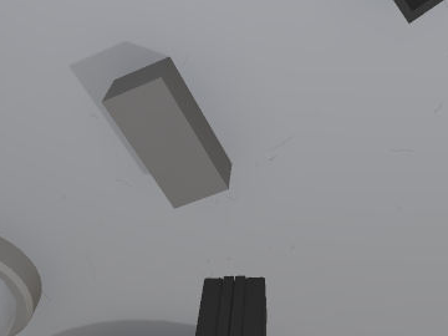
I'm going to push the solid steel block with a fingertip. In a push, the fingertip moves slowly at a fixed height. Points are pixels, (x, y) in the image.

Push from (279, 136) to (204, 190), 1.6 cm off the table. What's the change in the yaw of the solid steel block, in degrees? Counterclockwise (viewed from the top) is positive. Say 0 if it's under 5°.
-25
